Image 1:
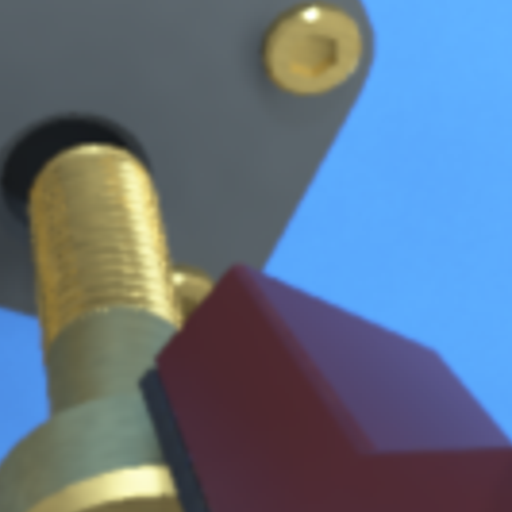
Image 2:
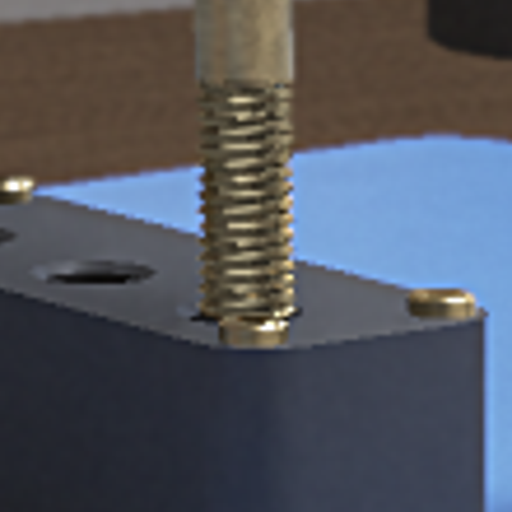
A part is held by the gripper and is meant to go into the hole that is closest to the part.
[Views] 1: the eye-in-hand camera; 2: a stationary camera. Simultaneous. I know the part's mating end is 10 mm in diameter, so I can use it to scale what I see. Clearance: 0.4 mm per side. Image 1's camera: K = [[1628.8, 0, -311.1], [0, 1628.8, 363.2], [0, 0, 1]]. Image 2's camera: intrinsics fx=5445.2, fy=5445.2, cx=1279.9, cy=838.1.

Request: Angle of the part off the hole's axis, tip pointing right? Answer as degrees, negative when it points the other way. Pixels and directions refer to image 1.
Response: 0.3

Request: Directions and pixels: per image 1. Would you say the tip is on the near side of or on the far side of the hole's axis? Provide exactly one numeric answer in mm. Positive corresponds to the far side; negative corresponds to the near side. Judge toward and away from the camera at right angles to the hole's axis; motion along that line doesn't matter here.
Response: 1.3

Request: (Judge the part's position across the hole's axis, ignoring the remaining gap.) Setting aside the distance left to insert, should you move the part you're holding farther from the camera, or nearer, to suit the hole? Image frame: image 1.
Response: Nearer
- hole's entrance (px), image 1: (69, 185)
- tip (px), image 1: (91, 197)
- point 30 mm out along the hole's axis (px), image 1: (99, 400)
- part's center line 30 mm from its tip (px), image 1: (124, 414)
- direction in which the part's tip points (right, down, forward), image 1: [0.13, -0.56, 0.82]
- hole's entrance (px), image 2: (238, 311)
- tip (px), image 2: (247, 313)
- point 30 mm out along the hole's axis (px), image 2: (235, 19)
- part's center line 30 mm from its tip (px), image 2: (243, 20)
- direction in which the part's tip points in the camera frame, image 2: [-0.04, 0.96, 0.28]
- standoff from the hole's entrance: 0.2 mm
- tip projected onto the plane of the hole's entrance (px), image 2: (247, 315)
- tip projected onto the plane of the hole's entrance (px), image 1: (91, 196)
